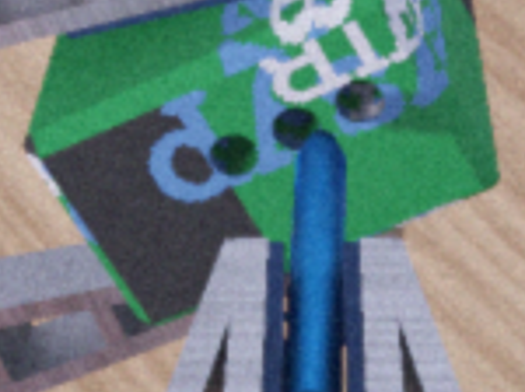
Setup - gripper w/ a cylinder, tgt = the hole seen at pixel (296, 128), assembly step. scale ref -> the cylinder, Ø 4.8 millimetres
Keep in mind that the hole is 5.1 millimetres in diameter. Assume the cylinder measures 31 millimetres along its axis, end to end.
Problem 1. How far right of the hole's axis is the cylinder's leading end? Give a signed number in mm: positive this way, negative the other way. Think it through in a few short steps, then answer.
Tip at x=322, y=140, hole at x=296, y=128
Gap along the axis ≈ 5.1 mm
Pushed straight in, it lands at x=322, y=108
Its miss has a component of 25.6 px right
Scale that way ≈ 10.06 px/mm
Offset = 25.6 / 10.06 = 2.5 mm
So: +2.5

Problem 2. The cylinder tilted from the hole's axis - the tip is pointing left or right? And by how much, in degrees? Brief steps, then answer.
Tip at x=322, y=140
20 mm back along its center line: x=315, y=300
If it were straight, that would be at x=320, y=294
The difference has a component of 4.7 px left
At about 12.0 px/mm, that's 4.7 / 12.0 = 0.4 mm
Its tail end leans asin(0.4 / 20) = 1° that way, so its tip points right
So: right, 1 degree

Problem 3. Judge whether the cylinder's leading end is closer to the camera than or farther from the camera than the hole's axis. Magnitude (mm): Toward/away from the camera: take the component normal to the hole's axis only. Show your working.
Tip at x=322, y=140, hole at x=296, y=128
Gap along the axis ≈ 5.1 mm
Pushed straight in, it lands at x=322, y=108
Its miss has a component of 21.5 px closer to the camera
Scale that way ≈ 8.5 px/mm
Offset = 21.5 / 8.5 = 2.5 mm
So: closer, 2.5 mm

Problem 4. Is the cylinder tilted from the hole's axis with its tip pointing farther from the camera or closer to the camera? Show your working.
If it were straight, the cylinder would be seen about 37° from end-on
It's seen about 39° from end-on
Its tail end leans 39 - 37 = 2° farther from the camera, so its tip points closer to the camera
So: closer

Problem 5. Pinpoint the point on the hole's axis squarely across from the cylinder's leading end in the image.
x=295, y=162

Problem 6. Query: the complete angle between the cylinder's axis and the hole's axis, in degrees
2 degrees
